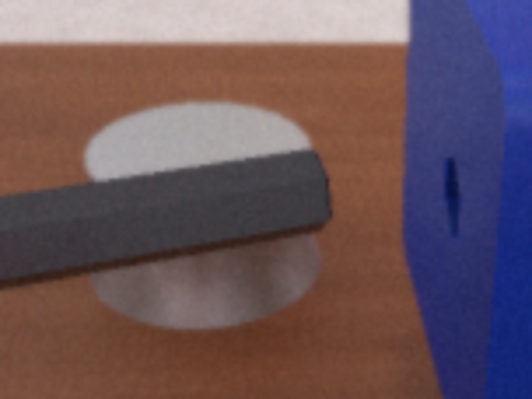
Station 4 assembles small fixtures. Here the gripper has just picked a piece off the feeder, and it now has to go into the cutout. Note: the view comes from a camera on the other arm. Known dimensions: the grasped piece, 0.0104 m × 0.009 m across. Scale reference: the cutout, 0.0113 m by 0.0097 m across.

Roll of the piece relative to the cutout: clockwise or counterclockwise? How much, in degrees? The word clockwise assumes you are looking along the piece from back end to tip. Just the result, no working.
14° counterclockwise

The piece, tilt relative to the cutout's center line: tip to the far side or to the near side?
far side

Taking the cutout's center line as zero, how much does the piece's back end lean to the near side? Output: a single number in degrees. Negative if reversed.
11

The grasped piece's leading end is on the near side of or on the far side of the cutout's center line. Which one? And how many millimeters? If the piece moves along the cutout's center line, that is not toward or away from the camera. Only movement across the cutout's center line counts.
Unclear from this view: probably between 14.0 mm to the near side and 3.0 mm to the near side. A closer look or another angle would help.

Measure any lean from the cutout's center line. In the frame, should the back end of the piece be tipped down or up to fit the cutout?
up
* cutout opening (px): [451, 198]
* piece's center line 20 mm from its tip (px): [149, 218]
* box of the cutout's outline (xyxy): [444, 158, 459, 237]
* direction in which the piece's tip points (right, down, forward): [0.90, -0.17, 0.39]
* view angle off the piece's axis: 75°
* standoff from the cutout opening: 16.7 mm
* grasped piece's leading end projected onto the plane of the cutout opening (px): [458, 183]
